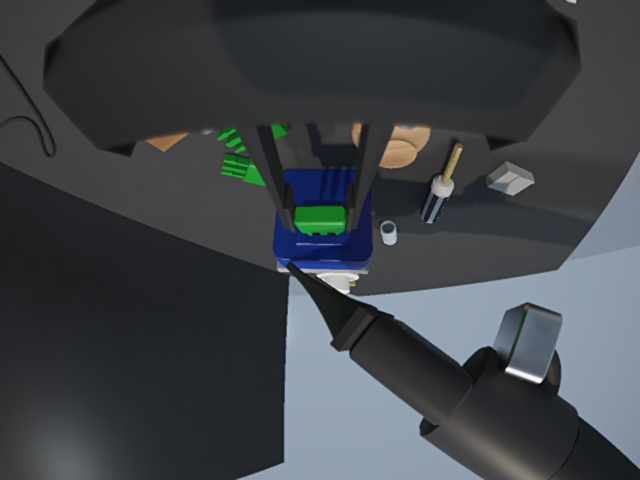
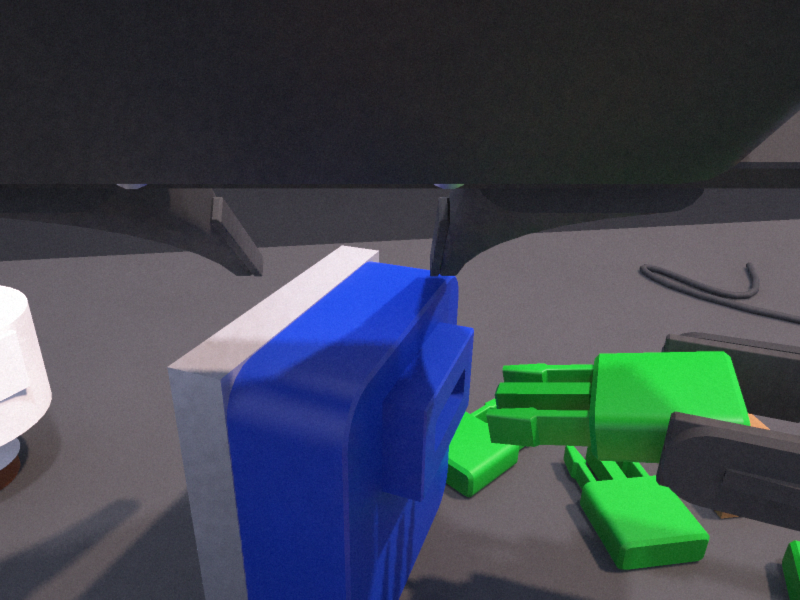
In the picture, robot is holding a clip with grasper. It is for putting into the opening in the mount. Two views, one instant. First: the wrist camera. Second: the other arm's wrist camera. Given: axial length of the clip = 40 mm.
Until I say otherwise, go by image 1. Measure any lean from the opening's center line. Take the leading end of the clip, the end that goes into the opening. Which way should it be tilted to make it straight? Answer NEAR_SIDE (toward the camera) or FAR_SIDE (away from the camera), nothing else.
NEAR_SIDE

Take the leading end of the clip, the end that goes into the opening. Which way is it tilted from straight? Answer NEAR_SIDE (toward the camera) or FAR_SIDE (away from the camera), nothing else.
FAR_SIDE

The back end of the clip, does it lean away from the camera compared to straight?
No

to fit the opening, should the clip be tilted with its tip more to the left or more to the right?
left

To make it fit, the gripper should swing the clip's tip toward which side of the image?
Left

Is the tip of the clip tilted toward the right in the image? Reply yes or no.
yes

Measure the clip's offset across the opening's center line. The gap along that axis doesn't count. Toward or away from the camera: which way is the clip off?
Toward the camera
